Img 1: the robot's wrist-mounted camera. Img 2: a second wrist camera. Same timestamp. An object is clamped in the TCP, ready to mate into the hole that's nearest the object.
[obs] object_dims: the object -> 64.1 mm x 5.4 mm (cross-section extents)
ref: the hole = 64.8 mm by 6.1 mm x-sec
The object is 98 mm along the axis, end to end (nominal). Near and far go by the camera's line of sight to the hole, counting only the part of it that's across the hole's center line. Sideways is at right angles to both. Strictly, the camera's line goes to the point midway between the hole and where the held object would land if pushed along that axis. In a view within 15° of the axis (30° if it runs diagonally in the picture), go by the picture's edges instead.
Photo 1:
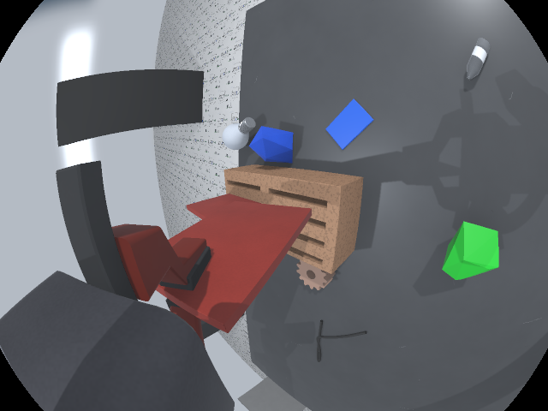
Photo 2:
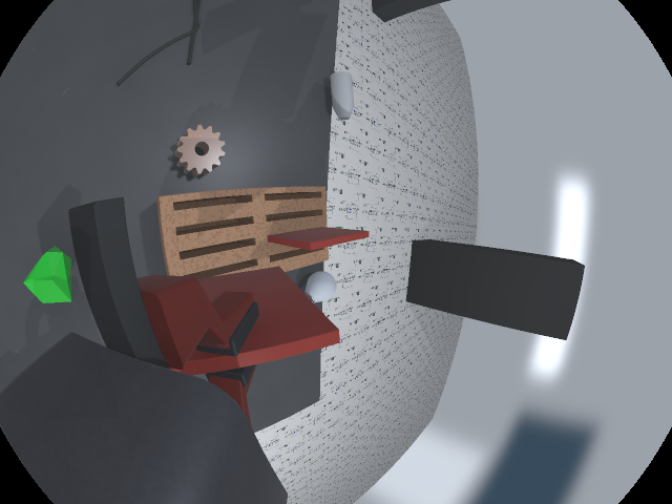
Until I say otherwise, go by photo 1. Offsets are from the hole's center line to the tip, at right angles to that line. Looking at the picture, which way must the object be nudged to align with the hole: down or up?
Up

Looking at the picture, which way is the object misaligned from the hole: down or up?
Down

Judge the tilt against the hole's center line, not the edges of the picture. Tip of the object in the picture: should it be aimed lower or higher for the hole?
lower

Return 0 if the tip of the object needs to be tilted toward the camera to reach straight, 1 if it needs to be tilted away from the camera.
0

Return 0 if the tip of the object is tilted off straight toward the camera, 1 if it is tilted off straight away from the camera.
1
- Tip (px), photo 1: [269, 207]
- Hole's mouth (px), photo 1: [294, 197]
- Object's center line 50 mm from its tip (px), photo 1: [230, 239]
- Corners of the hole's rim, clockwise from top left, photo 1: [268, 188], [327, 200], [326, 208], [268, 194]
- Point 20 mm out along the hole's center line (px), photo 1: [278, 202]
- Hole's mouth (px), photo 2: [222, 270]
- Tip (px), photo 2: [234, 277]
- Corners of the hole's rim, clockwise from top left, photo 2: [183, 275], [257, 258], [258, 265], [184, 283]
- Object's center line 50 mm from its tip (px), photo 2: [236, 303]
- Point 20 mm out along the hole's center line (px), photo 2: [230, 275]
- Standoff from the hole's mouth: 29 mm
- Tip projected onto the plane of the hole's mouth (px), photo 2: [221, 268]
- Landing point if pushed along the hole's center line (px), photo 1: [294, 198]
